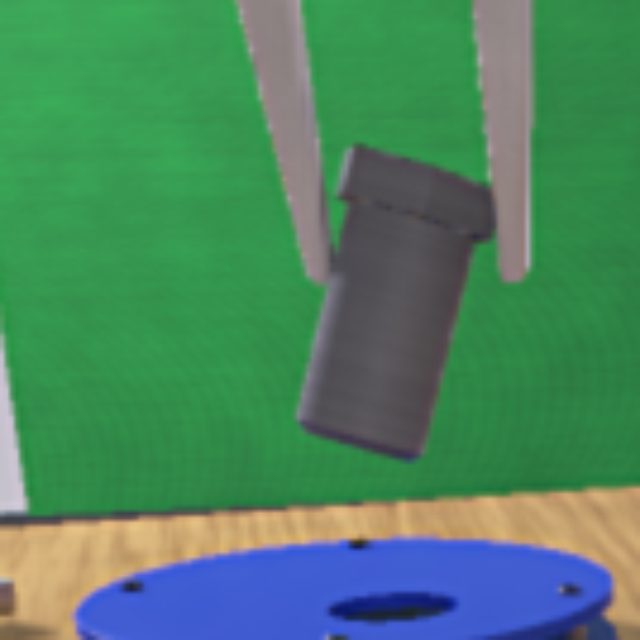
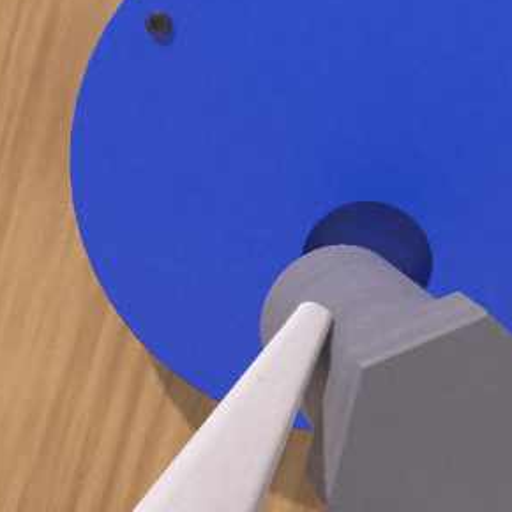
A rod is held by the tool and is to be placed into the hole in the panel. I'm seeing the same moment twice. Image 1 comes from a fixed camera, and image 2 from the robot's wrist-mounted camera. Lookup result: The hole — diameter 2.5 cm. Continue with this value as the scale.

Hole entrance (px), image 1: [393, 607]
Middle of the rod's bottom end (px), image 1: [357, 447]
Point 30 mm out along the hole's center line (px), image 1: [378, 449]
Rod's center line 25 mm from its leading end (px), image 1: [390, 314]
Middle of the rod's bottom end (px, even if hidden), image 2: [332, 315]
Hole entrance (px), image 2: [367, 265]
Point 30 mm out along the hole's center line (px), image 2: [357, 317]
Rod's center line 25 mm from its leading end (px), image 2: [381, 367]
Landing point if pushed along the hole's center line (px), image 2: [346, 262]
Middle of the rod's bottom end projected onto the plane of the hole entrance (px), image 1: [373, 609]

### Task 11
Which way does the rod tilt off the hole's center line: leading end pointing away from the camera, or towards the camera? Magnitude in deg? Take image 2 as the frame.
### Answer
5 deg away

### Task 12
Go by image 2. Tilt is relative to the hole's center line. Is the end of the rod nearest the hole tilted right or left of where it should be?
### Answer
left

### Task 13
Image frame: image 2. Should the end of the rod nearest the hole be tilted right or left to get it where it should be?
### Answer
right
